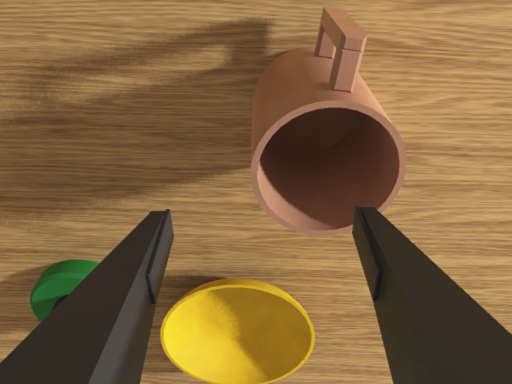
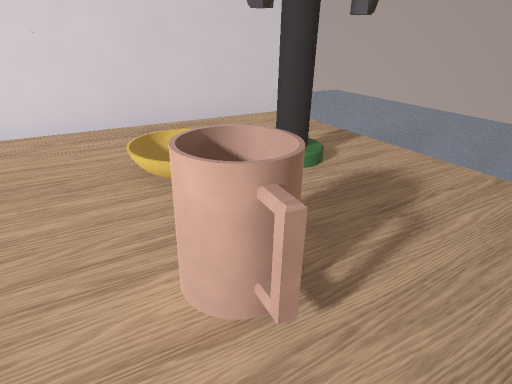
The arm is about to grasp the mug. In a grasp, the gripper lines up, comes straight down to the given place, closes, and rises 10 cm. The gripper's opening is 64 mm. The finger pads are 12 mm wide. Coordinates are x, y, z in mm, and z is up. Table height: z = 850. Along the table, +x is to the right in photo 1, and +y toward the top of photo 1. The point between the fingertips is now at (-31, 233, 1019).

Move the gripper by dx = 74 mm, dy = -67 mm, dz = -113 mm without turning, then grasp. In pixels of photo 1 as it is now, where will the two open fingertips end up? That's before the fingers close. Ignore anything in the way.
(323, 202) and (420, 200)

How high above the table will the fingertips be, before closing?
56 mm

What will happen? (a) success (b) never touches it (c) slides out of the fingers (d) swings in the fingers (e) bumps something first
e

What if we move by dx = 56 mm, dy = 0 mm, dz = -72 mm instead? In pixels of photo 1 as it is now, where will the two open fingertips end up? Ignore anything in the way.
(309, 136) and (439, 133)

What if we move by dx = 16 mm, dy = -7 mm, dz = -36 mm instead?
(225, 186) and (373, 183)
